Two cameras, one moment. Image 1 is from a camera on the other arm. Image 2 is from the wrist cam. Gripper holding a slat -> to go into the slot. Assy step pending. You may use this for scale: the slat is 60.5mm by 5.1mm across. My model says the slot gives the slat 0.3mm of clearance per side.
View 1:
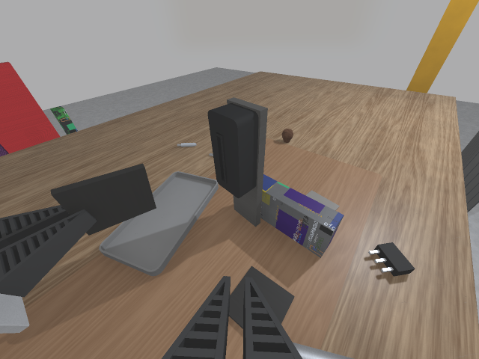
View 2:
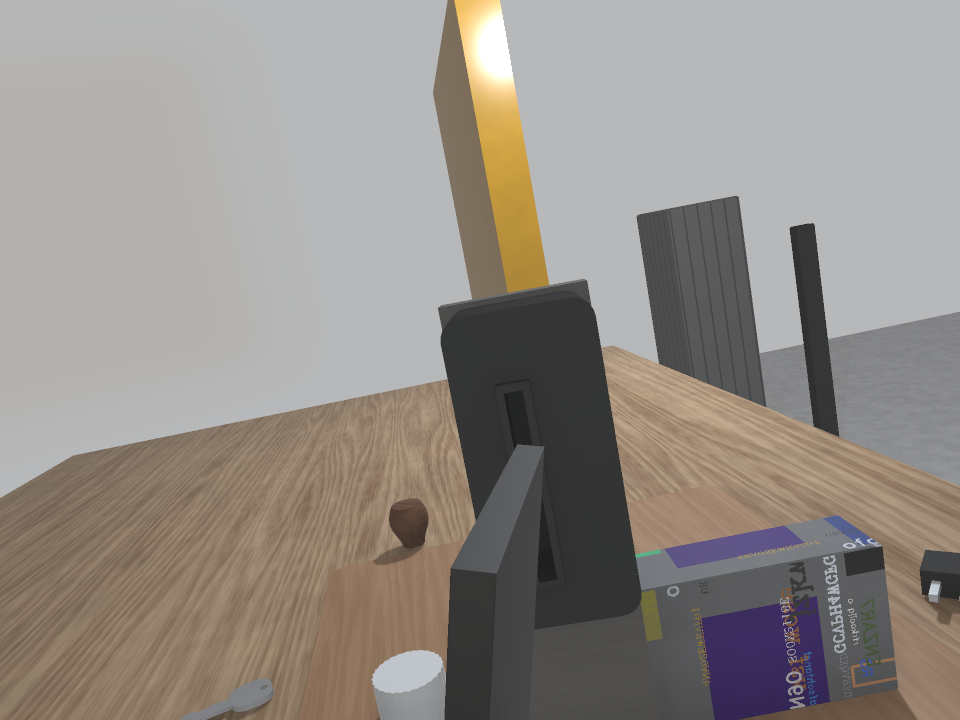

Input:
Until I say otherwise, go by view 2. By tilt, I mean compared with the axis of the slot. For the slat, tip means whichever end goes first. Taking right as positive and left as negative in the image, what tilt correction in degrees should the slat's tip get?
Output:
-8°
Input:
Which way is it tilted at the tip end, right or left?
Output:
right
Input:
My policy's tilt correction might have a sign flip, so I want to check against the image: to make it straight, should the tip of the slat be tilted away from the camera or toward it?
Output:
The tip should be tilted toward the camera.
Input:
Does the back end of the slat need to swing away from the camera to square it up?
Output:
Yes
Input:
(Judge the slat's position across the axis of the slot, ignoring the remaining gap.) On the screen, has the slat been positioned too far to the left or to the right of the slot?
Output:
It has been positioned too far to the left.
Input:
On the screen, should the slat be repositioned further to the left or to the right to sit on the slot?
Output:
It should be repositioned further to the right.
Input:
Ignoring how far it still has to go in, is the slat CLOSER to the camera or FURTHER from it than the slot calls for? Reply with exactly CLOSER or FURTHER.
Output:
CLOSER
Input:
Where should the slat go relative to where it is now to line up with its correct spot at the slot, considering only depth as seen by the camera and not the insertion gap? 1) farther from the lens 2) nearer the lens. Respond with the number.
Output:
1
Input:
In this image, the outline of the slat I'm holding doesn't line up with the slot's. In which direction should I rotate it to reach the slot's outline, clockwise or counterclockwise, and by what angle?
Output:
Counterclockwise, 13°.
